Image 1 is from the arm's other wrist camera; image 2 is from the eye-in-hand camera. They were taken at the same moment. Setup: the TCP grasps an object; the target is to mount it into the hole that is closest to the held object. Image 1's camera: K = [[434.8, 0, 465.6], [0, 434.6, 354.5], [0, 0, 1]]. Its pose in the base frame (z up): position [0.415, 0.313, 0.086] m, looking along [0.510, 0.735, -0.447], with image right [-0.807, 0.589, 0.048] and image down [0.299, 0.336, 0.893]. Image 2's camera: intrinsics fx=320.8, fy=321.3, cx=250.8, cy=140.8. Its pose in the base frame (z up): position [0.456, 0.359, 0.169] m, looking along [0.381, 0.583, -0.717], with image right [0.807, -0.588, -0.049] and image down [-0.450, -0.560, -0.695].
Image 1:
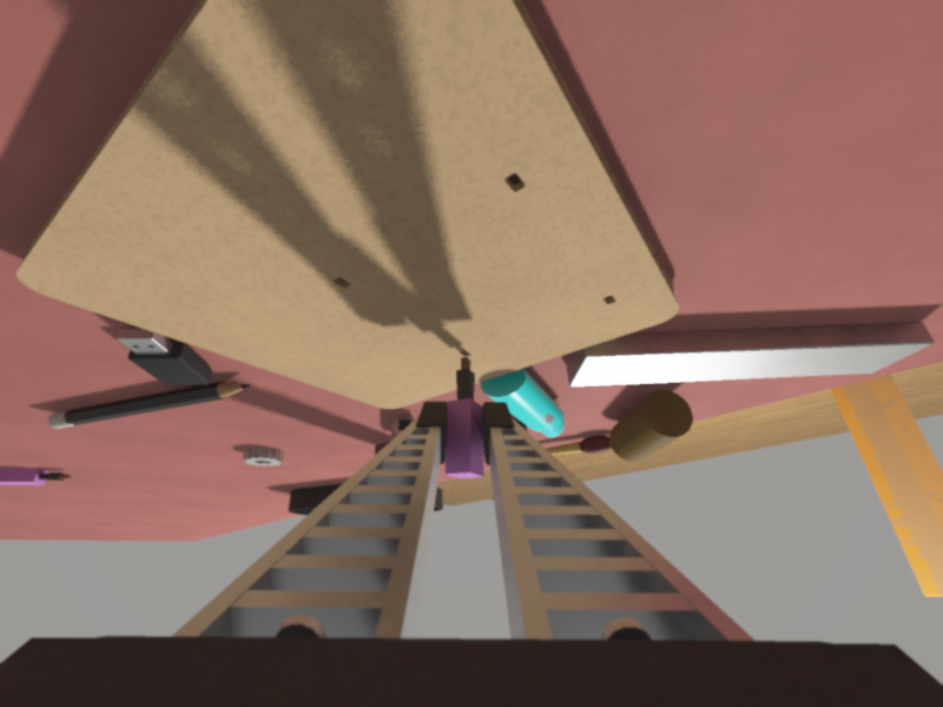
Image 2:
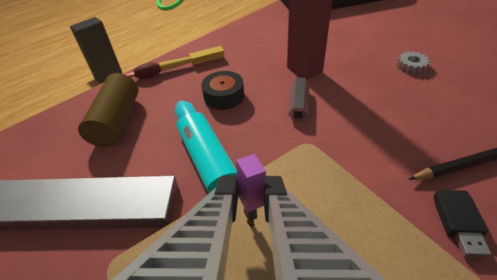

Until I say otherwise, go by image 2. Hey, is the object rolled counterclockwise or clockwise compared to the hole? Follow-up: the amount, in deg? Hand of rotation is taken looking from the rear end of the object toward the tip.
Can't tell exactly from this view: probably between 39.0° clockwise and 5.0° clockwise. A closer look or another angle would help.
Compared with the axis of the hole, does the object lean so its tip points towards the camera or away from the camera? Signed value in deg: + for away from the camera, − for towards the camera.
-3.5
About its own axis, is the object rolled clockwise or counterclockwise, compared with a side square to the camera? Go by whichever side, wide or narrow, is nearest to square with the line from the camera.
counterclockwise
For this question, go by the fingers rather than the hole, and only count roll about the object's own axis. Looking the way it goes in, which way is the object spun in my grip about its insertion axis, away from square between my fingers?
Counterclockwise
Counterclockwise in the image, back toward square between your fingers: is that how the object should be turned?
No
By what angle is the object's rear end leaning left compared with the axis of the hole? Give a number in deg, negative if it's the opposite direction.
-3.5
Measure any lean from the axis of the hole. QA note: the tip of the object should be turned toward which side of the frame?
Right
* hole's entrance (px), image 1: (465, 353)
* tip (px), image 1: (465, 359)
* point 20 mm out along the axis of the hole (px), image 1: (468, 401)
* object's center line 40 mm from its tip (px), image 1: (464, 462)
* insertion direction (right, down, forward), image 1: [-0.05, -0.89, 0.45]
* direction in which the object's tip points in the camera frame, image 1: [0.01, -0.92, 0.39]
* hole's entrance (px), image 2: (250, 222)
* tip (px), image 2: (250, 220)
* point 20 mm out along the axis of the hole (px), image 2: (248, 203)
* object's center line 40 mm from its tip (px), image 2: (250, 172)
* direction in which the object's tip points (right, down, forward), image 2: [-0.01, 0.74, 0.67]
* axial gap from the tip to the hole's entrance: 2.3 mm
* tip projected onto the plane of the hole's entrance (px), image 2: (250, 222)
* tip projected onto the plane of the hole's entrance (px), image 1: (465, 353)
